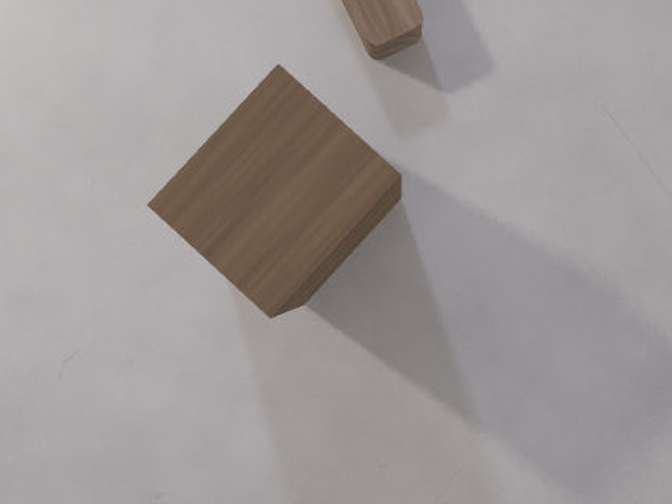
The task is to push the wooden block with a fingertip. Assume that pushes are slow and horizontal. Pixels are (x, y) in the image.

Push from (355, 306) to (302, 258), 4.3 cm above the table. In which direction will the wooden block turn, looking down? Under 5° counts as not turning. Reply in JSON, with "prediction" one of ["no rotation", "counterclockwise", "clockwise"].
{"prediction": "clockwise"}
